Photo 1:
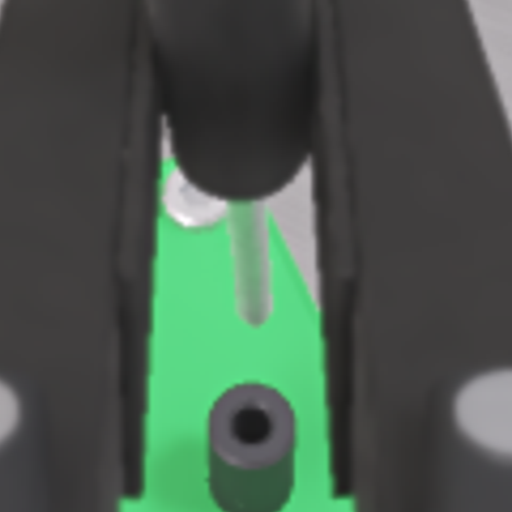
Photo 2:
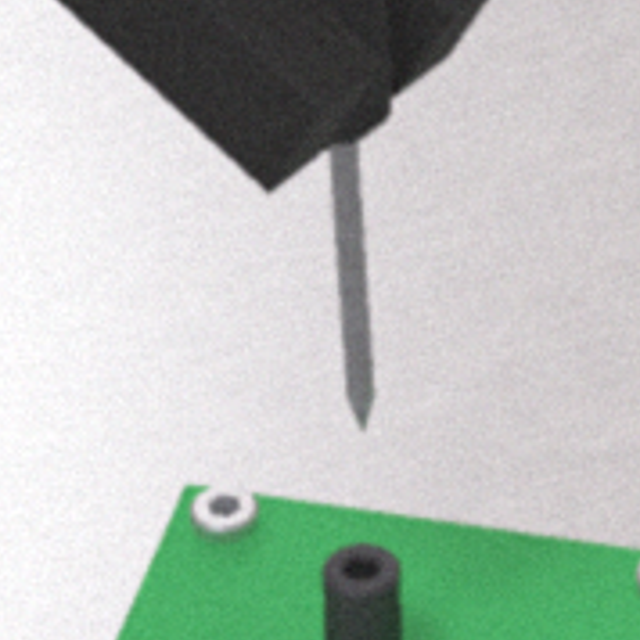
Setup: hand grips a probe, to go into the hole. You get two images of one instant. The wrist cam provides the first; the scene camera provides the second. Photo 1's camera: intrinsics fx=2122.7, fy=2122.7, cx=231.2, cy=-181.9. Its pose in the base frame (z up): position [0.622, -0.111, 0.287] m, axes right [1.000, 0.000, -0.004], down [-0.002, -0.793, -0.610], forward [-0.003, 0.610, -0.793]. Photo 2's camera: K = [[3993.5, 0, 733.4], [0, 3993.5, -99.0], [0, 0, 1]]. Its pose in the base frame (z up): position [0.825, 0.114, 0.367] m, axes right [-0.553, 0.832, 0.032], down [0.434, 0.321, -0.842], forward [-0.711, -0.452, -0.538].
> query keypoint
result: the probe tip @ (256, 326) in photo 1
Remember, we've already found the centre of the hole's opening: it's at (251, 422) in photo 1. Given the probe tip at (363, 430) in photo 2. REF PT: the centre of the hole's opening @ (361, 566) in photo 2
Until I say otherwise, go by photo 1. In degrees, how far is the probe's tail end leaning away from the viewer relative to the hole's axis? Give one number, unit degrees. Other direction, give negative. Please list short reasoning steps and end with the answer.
Tip at (256, 326)
30 mm back along its center line: (241, 145)
If it were straight, that would be at (259, 109)
The difference has a component of 35.0 px toward the viewer
At about 15.2 px/mm, that's 35.0 / 15.2 = 2.3 mm
Its tail end leans asin(2.3 / 30) = 4° that way, so its tip points away from the viewer
=> -4
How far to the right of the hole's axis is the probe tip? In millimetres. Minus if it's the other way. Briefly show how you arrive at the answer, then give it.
Tip at (256, 326), hole at (251, 422)
Gap along the axis ≈ 15.7 mm
Pushed straight in, it lands at (255, 413)
Its miss has a component of 3.4 px to the right
Scale that way ≈ 13.29 px/mm
Offset = 3.4 / 13.29 = 0.3 mm
=> 0.3
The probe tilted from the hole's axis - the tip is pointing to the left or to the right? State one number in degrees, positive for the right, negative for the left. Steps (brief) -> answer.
Tip at (256, 326)
30 mm back along its center line: (241, 145)
If it were straight, that would be at (259, 109)
The difference has a component of 17.5 px to the left
At about 17.24 px/mm, that's 17.5 / 17.24 = 1.0 mm
Its tail end leans asin(1.0 / 30) = 2° that way, so its tip points to the right
=> 2
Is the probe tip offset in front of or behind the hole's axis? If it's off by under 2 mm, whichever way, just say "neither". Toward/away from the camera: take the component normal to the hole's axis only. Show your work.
Photo 1: tip at (256, 326), hole at (251, 422)
Photo 2: tip at (363, 430), hole at (361, 566)
Let g be the gap along the axis, d the offset away from photo 1's camera, and s the offset to the right in photo 1
s ≈ 0.3 mm
In photo 1 it looks 6.5 mm out along the axis: 0.37 g + 0.93 d = 6.5
In photo 2 it looks 11.2 mm out along the axis: 0.74 g - 0.43 d - 0.51 s = 11.2
Solving: g = 15.8 mm, d = 0.7 mm
=> neither
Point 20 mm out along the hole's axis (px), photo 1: (252, 309)
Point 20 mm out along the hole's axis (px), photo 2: (357, 385)
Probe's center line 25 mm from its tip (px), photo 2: (345, 177)
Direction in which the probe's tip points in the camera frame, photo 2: [0.01, 0.88, 0.48]
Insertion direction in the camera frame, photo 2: [-0.03, 0.84, 0.54]
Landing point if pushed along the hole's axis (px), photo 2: (366, 571)
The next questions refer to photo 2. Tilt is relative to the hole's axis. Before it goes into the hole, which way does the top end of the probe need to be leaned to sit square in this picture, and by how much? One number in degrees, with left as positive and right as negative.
-2°
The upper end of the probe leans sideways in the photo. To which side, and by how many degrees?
Left, 2°
